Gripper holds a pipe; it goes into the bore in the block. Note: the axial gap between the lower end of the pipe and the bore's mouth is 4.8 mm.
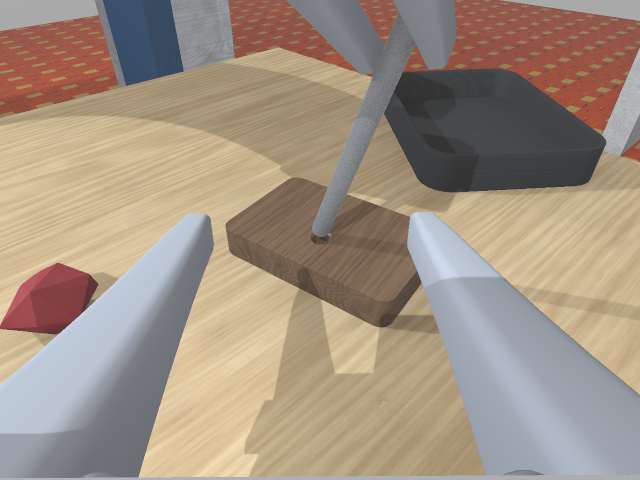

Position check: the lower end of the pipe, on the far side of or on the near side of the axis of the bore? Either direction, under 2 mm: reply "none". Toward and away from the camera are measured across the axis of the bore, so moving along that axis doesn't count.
none
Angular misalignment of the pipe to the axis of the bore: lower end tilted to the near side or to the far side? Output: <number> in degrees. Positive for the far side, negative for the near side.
+15
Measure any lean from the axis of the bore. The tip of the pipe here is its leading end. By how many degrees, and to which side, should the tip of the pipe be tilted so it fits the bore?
15° to the right
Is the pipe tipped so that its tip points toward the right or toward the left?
Its tip points toward the left.
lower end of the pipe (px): (320, 229)
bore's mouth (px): (321, 237)
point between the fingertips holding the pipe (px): (406, 58)
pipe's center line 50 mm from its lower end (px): (350, 160)
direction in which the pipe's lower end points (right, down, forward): [-0.23, 0.57, 0.79]
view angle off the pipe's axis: 40°
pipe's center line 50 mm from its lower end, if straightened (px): (320, 140)
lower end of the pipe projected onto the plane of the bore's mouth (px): (320, 237)
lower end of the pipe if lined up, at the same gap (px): (321, 230)
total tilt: 21°
